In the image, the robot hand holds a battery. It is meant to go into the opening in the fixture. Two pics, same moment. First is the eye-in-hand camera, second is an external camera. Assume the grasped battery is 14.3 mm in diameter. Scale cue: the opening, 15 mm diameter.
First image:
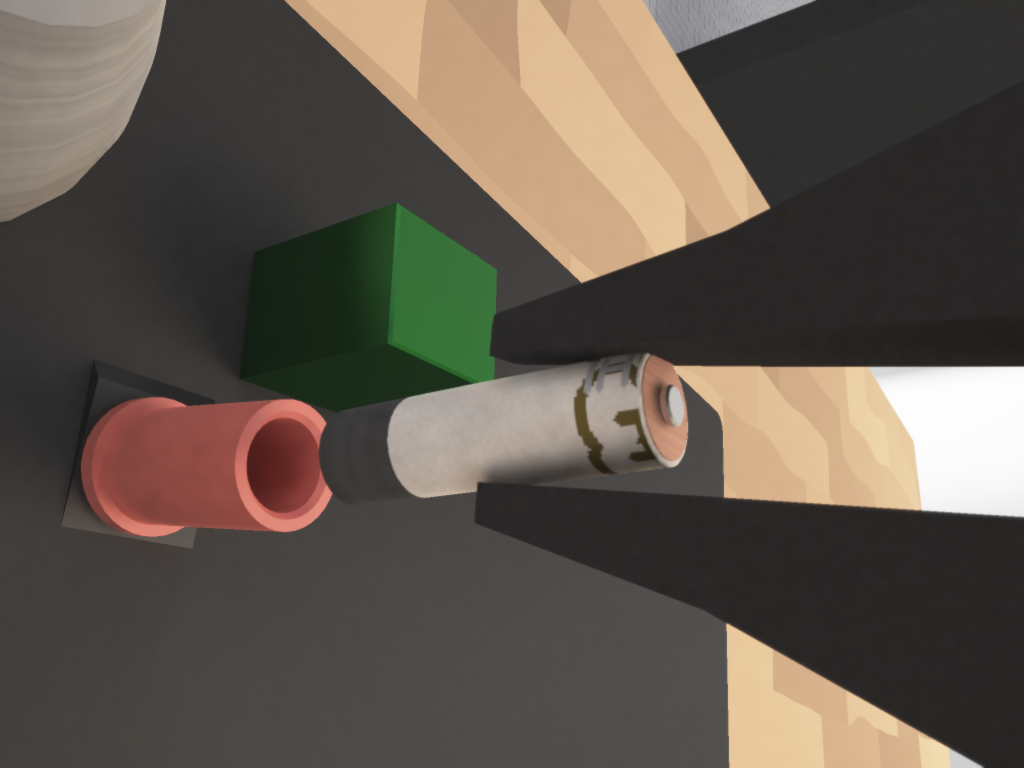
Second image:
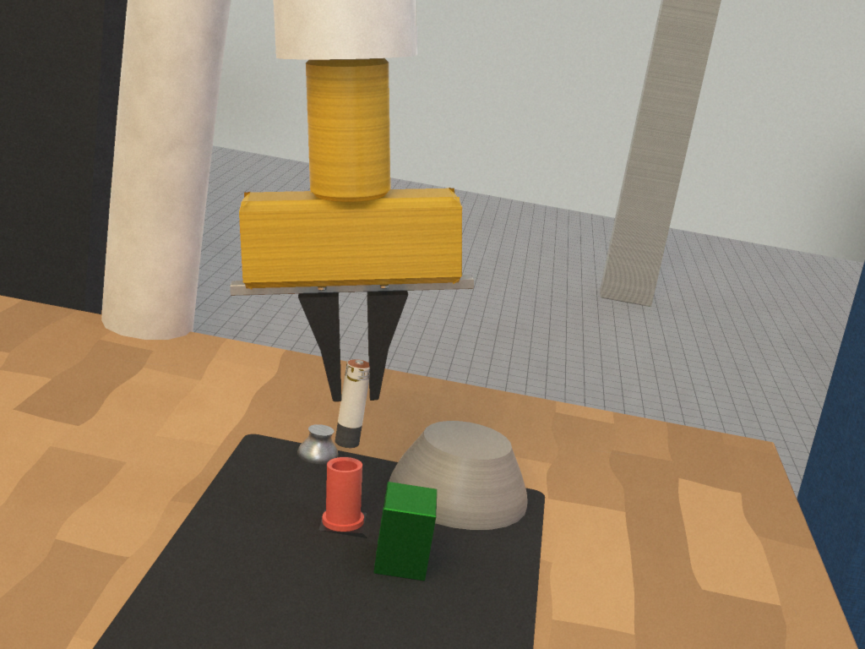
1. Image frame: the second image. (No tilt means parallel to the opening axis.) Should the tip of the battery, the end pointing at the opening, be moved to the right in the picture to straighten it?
Yes
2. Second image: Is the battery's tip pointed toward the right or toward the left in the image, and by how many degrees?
Toward the left, 6°
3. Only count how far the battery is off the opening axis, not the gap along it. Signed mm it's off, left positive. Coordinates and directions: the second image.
-1 mm
